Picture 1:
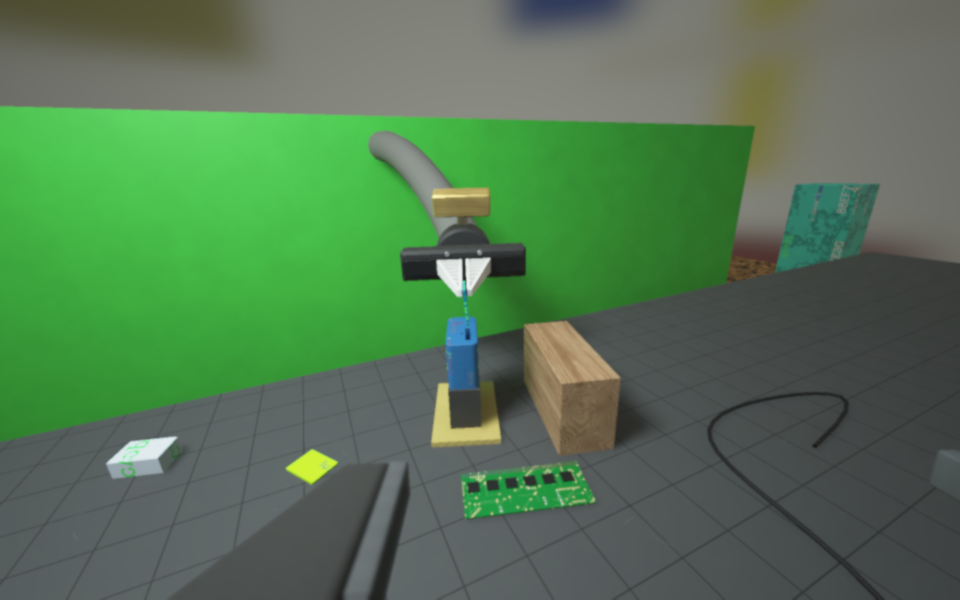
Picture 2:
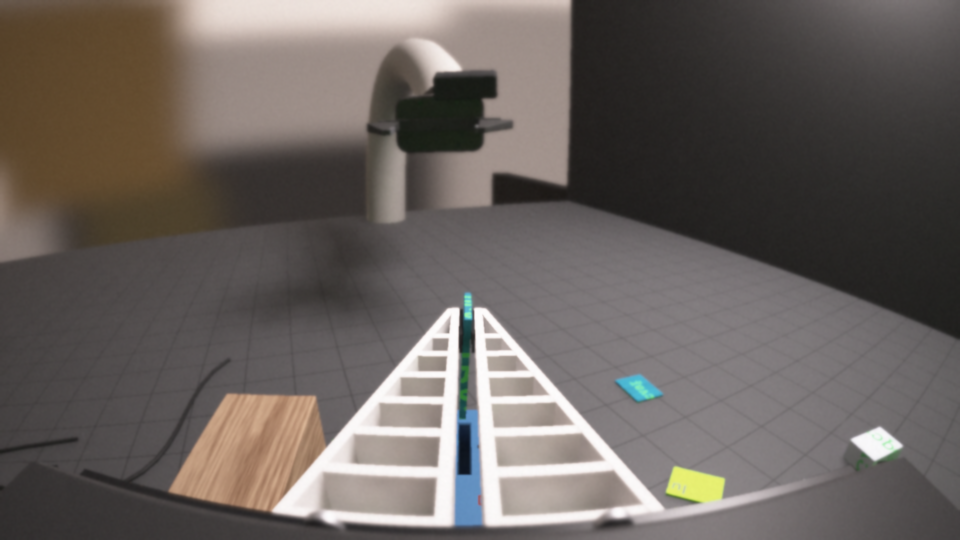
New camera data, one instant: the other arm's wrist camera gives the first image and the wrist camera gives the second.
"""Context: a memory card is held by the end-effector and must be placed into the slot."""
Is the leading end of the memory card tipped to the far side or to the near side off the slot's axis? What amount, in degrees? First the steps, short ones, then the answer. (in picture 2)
If it were straight, the memory card would be seen about 56° from end-on
It's seen about 60° from end-on
Its tail end leans 60 - 56 = 4° to the far side, so its leading end points to the near side
Final answer: 4° to the near side
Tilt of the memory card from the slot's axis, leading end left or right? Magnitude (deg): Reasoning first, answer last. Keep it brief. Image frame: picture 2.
Leading end at [462, 399]
30 mm back along its center line: [467, 311]
If it were straight, that would be at [461, 313]
The difference has a component of 5.8 px right
At about 3.42 px/mm, that's 5.8 / 3.42 = 1.7 mm
Its tail end leans asin(1.7 / 30) = 3° that way, so its leading end points left
Final answer: 3° left
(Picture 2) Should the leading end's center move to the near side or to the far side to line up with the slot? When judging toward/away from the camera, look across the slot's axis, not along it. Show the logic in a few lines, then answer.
Picture 2: leading end at [462, 399], slot at [464, 447]
Picture 1: leading end at [467, 321], slot at [467, 333]
Let g be the gap along the axis, d the offset away from picture 2's camera, and s the offset to the right in picture 2
s ≈ -0.3 mm
In picture 2 it looks 15.3 mm out along the axis: 0.77 g + 0.64 d = 15.3
In picture 1 it looks 10.3 mm out along the axis: 0.92 g - 0.4 d = 10.3
Solving: g = 14.2 mm, d = 6.9 mm
Final answer: near side
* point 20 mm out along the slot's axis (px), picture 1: [466, 312]
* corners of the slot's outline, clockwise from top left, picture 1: [465, 327], [470, 327], [470, 339], [465, 339]
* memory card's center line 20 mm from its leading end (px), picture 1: [465, 299]
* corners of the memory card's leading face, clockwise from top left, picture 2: [459, 381], [465, 382], [465, 420], [458, 419]
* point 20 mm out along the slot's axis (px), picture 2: [463, 396]
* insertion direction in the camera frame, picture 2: [-0.01, 0.95, 0.31]
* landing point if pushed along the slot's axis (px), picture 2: [462, 434]
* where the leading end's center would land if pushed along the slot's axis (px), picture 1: [468, 336]
